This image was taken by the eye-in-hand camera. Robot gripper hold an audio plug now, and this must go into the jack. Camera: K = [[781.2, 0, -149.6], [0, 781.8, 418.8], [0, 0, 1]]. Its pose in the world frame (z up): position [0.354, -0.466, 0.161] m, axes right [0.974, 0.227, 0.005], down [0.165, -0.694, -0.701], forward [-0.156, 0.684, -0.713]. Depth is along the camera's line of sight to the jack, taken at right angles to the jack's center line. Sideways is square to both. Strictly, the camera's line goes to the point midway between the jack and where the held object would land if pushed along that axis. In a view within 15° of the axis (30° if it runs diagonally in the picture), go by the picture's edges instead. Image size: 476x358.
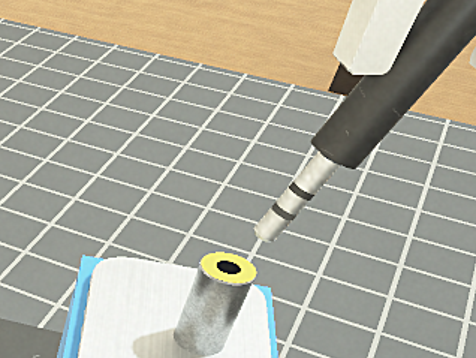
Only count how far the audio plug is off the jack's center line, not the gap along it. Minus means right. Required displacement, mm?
2.7 mm
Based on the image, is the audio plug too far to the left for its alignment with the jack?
No
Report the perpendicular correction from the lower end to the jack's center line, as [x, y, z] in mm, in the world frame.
[-1.4, 4.5, 0.0]
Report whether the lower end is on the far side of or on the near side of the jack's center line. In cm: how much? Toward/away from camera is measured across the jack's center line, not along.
0.39 cm to the near side
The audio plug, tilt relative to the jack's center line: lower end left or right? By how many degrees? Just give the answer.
17° left
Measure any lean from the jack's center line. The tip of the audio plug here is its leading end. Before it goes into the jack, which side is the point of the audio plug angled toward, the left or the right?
It's angled toward the left.
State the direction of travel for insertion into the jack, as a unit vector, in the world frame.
[0.00, 0.00, -1.00]
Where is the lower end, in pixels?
(261, 236)
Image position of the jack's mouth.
(228, 267)
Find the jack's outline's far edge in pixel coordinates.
(231, 261)
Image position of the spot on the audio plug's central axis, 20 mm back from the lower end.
(368, 113)
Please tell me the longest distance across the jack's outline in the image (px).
26
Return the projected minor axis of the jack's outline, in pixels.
13
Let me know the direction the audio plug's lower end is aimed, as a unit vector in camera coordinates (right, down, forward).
[-0.34, 0.65, 0.67]
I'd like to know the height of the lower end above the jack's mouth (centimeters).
0.87
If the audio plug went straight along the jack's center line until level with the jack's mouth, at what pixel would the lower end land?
(240, 284)
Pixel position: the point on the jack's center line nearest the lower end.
(248, 220)
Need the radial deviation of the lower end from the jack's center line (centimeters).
0.47
